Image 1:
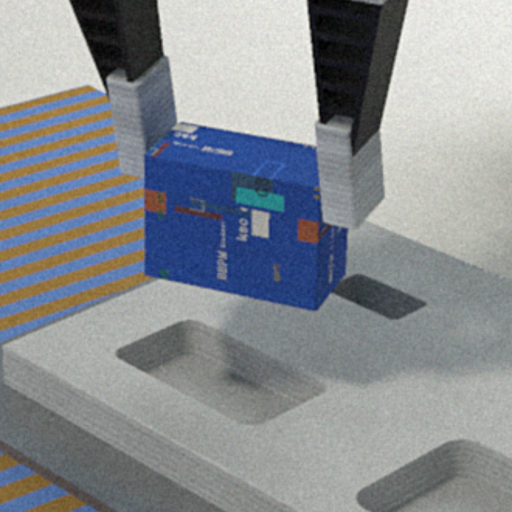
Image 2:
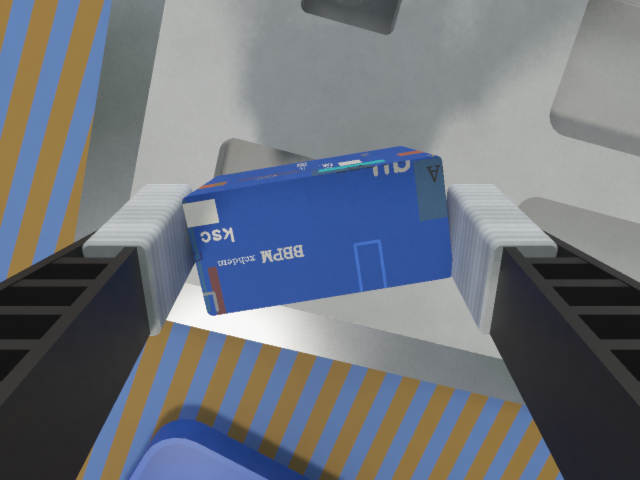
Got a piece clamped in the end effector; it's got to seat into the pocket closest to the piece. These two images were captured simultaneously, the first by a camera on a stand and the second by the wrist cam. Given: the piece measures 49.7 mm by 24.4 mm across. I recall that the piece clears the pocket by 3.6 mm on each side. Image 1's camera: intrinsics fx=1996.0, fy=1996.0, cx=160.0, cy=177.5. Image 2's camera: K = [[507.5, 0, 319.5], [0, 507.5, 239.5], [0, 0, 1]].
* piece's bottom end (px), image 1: (245, 273)
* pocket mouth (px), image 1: (219, 370)
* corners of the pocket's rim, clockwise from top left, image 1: (107, 353), (190, 316), (334, 387), (251, 429)
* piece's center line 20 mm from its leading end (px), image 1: (246, 207)
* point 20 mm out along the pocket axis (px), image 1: (219, 305)
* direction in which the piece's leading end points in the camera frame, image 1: [0.00, 0.91, 0.42]
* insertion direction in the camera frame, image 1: [0.01, 0.92, 0.40]
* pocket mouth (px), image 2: (299, 206)
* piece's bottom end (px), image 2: (316, 207)
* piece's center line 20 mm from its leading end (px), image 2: (318, 222)
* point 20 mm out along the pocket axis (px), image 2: (297, 217)
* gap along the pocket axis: 29 mm
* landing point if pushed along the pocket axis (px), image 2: (316, 192)
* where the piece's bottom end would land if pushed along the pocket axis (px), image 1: (244, 368)

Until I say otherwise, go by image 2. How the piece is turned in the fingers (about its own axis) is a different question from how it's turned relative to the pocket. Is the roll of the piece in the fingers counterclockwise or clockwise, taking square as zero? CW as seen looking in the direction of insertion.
counterclockwise

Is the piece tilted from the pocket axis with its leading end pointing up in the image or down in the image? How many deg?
1° up

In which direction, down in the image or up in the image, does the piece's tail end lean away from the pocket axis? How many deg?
1° down

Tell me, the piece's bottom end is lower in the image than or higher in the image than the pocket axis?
higher

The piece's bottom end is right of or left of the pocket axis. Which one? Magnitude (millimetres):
5 mm right

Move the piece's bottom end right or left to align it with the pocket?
left

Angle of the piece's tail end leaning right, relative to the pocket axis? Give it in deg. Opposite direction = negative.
+1

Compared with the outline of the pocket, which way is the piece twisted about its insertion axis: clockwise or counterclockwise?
It's twisted counterclockwise.

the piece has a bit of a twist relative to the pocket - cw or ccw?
ccw
